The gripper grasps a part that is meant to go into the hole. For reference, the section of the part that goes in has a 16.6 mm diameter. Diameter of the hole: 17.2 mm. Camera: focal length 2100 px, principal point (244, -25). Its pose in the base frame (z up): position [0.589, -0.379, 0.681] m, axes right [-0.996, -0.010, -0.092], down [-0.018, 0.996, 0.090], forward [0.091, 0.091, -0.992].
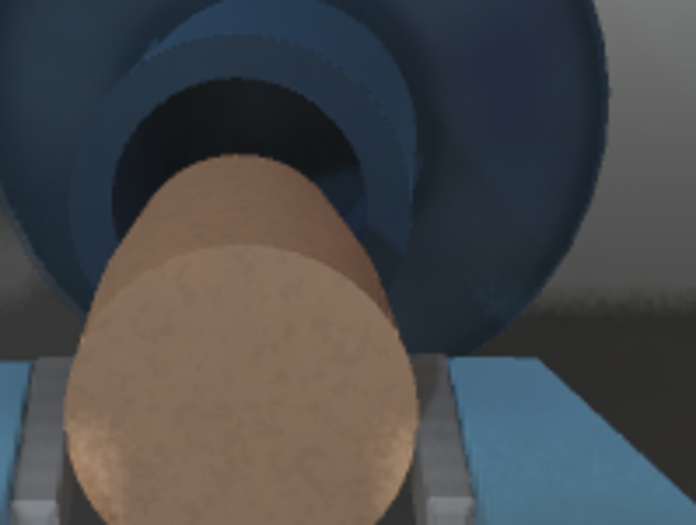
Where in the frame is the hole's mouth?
(238, 205)
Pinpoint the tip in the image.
(239, 259)
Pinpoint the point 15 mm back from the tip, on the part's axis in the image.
(240, 336)
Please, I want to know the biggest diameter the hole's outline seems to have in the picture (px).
257 px
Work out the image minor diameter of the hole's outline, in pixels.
250 px
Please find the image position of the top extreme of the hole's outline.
(238, 77)
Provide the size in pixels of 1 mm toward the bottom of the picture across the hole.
14.8
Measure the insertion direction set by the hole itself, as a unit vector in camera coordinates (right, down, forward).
[0.09, -0.09, 0.99]
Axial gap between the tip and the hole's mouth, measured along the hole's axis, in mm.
Can't tell exactly from nearly end-on: roughly 0 to 12 mm. A look from the side would settle it.
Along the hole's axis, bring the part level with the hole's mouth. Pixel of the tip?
(251, 229)
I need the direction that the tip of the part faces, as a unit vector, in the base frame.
[0.10, -0.06, -0.99]
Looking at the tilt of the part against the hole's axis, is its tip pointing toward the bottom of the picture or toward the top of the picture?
up
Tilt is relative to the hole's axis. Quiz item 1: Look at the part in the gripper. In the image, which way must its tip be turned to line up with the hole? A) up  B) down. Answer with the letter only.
B
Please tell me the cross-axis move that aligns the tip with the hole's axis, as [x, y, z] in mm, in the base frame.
[0.9, -1.6, 0.0]
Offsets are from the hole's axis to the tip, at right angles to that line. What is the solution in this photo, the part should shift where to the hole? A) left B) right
A
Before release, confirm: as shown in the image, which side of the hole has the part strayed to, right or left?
Right
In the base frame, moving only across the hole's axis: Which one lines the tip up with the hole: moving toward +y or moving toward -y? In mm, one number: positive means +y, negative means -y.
-2
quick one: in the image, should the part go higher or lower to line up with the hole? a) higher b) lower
a
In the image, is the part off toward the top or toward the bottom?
Bottom
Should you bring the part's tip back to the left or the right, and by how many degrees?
The right, 5.7°
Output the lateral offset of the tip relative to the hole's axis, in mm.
2 mm
